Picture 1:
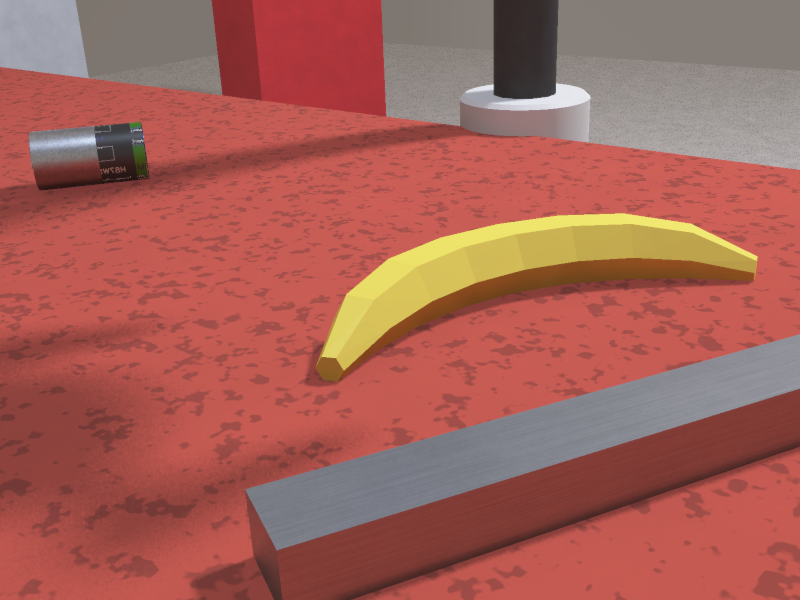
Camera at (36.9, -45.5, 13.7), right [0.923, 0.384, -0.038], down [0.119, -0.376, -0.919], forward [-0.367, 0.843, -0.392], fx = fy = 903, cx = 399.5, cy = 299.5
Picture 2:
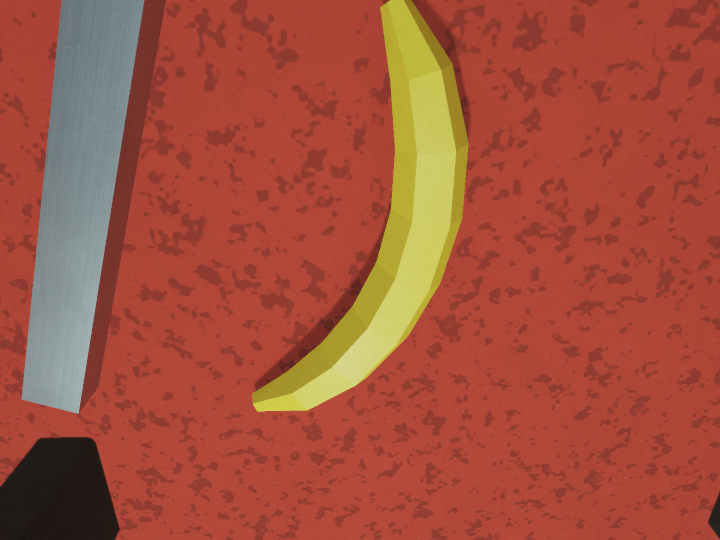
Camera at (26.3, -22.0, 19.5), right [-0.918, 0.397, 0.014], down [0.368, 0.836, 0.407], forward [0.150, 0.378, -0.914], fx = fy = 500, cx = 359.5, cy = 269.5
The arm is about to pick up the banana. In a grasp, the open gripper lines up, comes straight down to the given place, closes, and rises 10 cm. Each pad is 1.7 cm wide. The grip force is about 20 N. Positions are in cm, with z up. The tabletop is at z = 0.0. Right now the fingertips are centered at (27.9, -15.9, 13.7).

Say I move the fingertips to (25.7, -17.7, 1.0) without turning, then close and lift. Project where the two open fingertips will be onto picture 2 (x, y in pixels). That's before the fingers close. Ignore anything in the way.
(282, 157) and (544, 156)

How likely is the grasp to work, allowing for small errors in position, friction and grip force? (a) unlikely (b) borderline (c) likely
b
